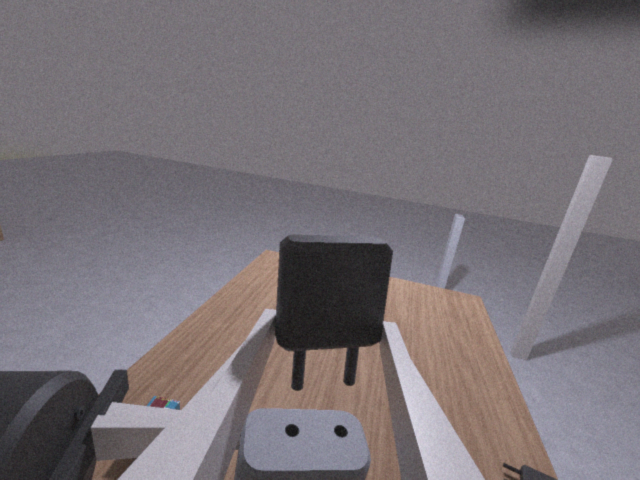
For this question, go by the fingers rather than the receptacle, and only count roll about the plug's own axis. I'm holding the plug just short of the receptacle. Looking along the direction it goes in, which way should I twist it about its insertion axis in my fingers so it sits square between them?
Clockwise
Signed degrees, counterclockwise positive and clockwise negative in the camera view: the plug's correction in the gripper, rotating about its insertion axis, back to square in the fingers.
-18°
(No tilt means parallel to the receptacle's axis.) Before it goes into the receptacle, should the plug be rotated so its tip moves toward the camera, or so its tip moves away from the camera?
It should be rotated so its tip moves away from the camera.
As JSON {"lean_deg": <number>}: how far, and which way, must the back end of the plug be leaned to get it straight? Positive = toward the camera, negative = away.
{"lean_deg": 6}
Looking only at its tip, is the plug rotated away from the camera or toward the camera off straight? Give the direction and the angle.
Toward the camera, 6°
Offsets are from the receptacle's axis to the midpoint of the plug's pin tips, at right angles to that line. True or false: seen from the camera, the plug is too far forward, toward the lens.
True
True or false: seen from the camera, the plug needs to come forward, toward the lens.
False
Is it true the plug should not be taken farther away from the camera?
No
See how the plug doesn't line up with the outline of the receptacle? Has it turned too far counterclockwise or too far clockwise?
counterclockwise
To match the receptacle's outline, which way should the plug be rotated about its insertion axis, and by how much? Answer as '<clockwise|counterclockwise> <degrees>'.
clockwise 5
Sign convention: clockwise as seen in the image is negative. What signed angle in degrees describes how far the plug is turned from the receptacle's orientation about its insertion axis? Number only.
5
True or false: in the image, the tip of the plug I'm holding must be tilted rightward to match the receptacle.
False
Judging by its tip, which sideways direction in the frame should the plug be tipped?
Left
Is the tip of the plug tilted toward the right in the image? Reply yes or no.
yes
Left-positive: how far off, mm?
1.7 mm
